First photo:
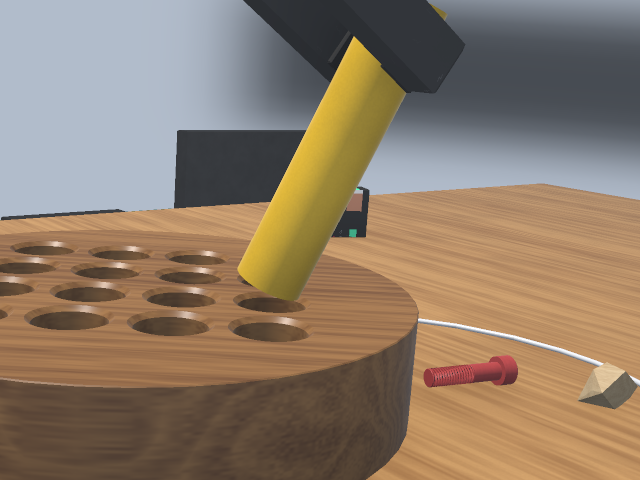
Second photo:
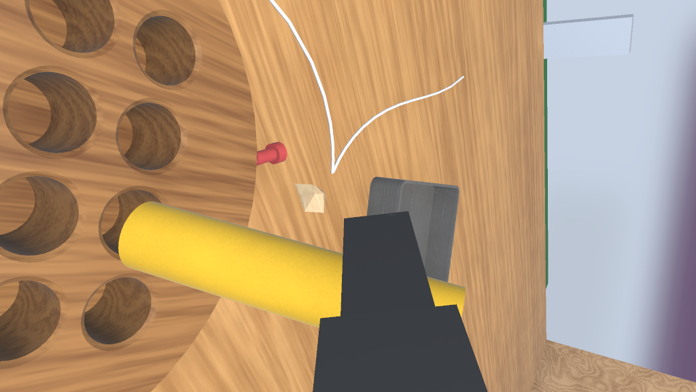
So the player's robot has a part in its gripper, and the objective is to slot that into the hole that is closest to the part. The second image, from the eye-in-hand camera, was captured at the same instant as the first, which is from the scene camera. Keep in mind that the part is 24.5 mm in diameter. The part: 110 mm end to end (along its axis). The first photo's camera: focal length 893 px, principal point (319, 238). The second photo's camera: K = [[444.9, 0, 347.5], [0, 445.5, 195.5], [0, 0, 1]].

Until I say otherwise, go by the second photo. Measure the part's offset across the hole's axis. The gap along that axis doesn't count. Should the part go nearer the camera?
No
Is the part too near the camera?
Yes
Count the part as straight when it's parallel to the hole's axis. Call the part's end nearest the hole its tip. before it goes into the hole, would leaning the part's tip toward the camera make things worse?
yes
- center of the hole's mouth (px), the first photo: (272, 301)
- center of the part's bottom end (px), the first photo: (268, 282)
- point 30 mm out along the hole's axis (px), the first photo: (277, 220)
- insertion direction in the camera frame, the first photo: [-0.07, 0.98, 0.19]
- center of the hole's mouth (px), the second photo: (138, 224)
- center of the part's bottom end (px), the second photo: (144, 234)
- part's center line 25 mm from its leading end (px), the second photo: (206, 253)
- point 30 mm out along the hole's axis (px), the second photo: (187, 238)
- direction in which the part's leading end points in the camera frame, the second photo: [-0.95, -0.23, 0.21]
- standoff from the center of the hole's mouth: 7.8 mm
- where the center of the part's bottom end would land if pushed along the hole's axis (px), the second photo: (132, 231)
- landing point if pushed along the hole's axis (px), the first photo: (267, 303)
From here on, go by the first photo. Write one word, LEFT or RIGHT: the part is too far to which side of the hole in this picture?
LEFT
